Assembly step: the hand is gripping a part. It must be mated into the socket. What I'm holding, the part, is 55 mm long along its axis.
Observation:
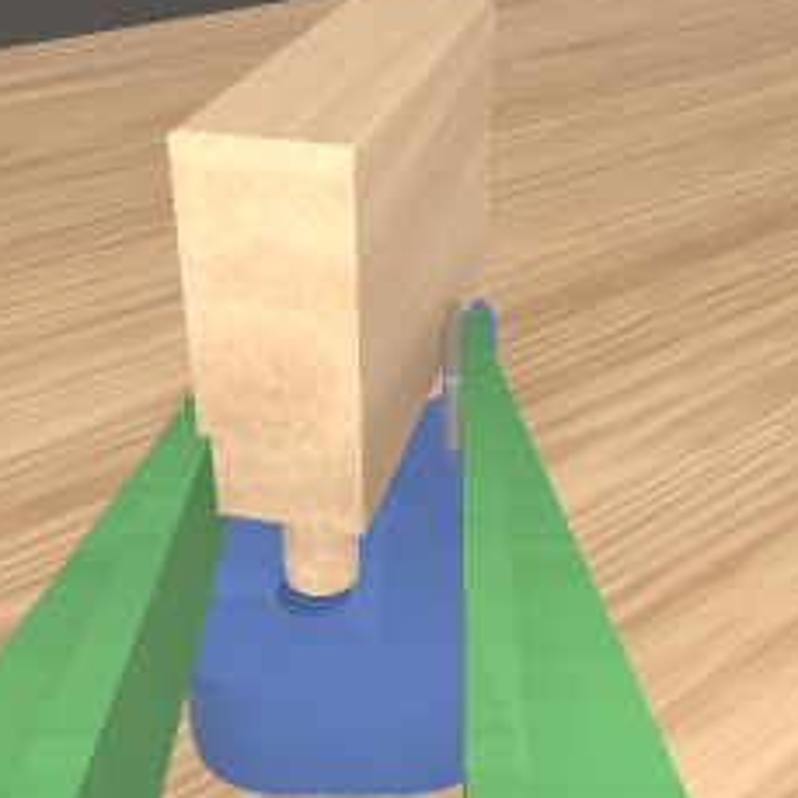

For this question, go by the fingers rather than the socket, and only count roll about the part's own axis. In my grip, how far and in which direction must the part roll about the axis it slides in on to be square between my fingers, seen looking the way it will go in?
13° counterclockwise
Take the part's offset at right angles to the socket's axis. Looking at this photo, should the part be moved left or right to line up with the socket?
It should be moved left.
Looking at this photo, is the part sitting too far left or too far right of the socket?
It's sitting too far right.
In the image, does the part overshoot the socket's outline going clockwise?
Yes.
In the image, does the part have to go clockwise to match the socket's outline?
No.
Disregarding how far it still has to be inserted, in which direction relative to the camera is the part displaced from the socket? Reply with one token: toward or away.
toward
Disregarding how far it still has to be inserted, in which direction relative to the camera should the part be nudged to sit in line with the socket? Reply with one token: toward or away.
away
